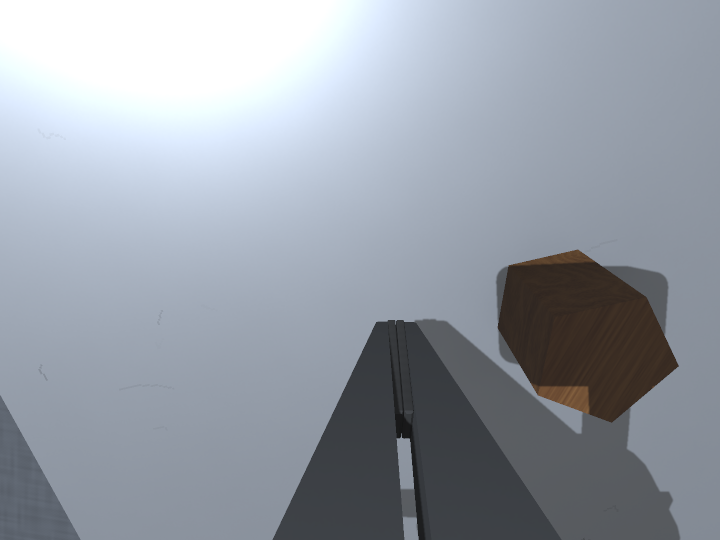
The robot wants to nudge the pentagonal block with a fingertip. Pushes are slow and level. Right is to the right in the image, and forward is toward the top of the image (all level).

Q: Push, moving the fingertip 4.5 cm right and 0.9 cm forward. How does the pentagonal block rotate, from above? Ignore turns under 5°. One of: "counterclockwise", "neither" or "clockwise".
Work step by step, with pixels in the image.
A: The push goes from (394, 332) to (573, 300).
In the image, it goes mostly right.
The center of mass is at (573, 326). Projected to the push's height, it's at (590, 345).
The push's line passes above the center of mass.
Pushing right, above the center of mass, turns it clockwise.
Answer: clockwise

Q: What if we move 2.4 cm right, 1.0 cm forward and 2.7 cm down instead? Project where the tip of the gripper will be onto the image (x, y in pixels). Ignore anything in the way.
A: (467, 263)

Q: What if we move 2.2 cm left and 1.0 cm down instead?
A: (314, 316)

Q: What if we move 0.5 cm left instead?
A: (374, 332)

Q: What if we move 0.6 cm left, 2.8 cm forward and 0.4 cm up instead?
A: (372, 230)

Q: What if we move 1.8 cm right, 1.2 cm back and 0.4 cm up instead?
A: (463, 381)

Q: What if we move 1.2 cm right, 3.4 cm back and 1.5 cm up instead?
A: (444, 477)

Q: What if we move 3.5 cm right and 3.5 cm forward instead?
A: (546, 199)
